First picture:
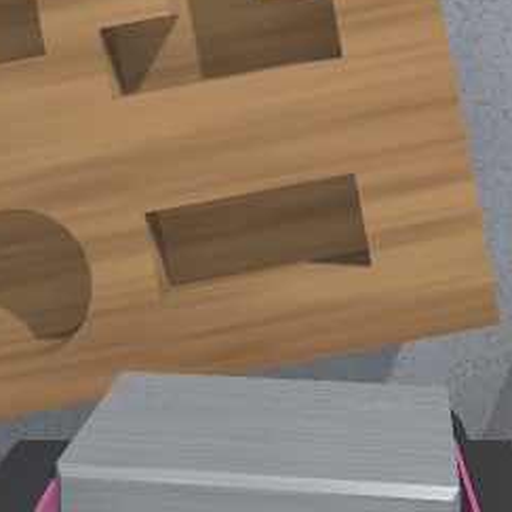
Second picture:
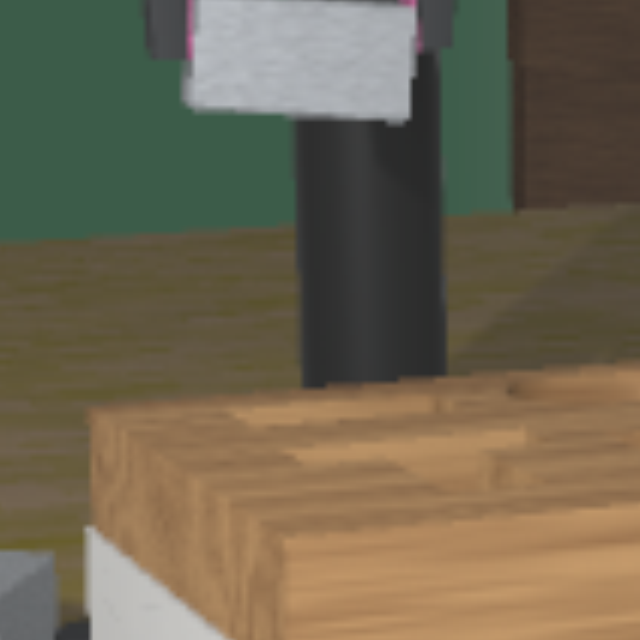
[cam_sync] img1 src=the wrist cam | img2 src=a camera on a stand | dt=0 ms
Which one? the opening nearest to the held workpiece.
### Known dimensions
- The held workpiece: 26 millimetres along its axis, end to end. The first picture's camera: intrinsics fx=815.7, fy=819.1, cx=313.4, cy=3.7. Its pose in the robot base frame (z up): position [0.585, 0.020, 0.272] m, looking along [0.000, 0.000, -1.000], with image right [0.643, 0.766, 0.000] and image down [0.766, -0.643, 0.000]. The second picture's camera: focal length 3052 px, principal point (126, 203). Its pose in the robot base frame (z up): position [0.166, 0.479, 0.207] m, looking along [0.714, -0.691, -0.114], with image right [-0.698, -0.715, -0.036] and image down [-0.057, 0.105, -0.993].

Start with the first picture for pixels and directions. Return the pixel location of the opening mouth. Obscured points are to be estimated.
(257, 240)
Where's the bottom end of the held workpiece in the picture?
(282, 446)
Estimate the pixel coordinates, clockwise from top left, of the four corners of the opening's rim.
(143, 212), (354, 173), (372, 267), (161, 306)
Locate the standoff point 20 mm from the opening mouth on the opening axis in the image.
(251, 267)
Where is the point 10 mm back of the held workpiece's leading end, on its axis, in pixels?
(272, 485)
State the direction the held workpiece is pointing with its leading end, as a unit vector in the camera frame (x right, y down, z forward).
[0.10, -0.02, 0.99]
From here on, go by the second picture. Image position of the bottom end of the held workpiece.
(293, 113)
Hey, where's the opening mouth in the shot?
(345, 409)
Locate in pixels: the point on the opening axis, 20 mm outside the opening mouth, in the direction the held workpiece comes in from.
(343, 322)
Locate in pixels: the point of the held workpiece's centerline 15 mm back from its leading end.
(297, 47)
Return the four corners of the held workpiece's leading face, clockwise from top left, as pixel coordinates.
(185, 104), (389, 116), (403, 122), (193, 109)
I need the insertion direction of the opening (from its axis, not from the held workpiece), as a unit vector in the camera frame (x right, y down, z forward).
[0.04, 0.99, 0.11]
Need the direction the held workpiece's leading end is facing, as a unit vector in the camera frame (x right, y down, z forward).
[-0.06, 0.99, 0.09]
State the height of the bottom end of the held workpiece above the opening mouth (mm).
67 mm
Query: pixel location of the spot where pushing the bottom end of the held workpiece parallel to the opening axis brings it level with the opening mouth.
(301, 402)
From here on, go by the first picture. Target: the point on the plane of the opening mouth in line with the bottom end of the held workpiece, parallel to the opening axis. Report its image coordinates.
(293, 290)
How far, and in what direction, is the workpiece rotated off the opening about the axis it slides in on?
10.7 degrees clockwise
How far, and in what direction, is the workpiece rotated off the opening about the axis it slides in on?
10.7 degrees clockwise
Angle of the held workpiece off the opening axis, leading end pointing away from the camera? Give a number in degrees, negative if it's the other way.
-1.9
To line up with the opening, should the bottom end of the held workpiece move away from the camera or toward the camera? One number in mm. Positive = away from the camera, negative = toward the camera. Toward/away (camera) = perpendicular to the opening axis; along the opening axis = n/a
-10
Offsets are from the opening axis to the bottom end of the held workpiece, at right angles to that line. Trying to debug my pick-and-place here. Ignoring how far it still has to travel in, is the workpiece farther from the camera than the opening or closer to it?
Farther
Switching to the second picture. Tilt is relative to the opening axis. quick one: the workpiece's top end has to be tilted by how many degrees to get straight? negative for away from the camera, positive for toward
+1.8°
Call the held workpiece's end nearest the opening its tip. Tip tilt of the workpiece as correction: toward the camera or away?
As correction, the tip should be tilted 1.8° away from the camera.
